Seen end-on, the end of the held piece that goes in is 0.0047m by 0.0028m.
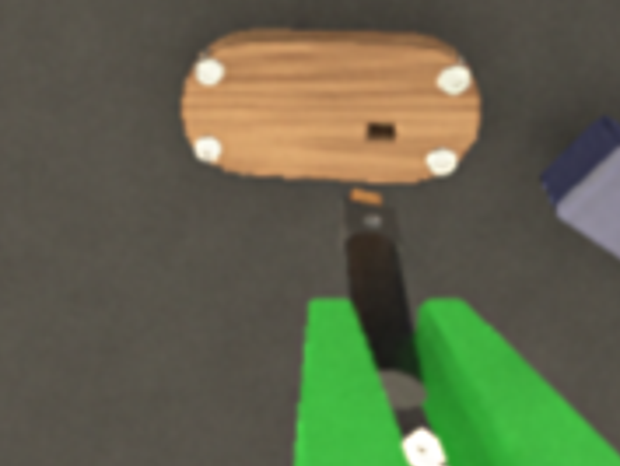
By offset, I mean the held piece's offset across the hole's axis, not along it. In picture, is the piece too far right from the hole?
No
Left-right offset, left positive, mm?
3.8 mm
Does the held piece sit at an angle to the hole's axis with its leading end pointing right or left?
left
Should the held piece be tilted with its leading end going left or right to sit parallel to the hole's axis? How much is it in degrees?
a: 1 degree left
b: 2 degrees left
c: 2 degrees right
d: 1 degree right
c
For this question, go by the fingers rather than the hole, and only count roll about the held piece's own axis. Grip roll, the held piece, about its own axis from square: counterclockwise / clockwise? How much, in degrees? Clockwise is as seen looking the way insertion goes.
Unclear from this view: probably between 33 degrees clockwise and 3 degrees counterclockwise. A closer look or another angle would help.
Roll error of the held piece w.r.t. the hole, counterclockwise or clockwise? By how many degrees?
Can't tell exactly from this view: somewhere between 40 degrees clockwise and 5 degrees clockwise. A closer look or another angle would help.
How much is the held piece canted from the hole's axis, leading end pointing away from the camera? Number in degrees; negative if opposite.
2
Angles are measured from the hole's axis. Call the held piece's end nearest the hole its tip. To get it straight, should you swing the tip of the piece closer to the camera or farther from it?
closer
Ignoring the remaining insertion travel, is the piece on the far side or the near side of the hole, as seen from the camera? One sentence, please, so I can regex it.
It is on the far side.
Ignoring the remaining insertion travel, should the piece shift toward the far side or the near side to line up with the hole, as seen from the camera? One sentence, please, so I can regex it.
It should shift toward the near side.
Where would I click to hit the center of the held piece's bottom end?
x=364, y=198
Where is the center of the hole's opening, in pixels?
x=381, y=132
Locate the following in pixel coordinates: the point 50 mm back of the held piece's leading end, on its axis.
x=385, y=350
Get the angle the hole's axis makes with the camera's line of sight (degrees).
22 degrees
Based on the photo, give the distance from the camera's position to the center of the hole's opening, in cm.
17.2 cm
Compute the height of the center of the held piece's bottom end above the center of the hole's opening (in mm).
10.5 mm
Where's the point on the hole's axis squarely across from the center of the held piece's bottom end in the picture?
x=384, y=154
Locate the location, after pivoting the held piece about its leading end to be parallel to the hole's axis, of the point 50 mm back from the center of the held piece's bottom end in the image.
x=371, y=364
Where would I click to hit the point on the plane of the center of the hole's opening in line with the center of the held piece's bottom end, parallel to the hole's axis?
x=363, y=174
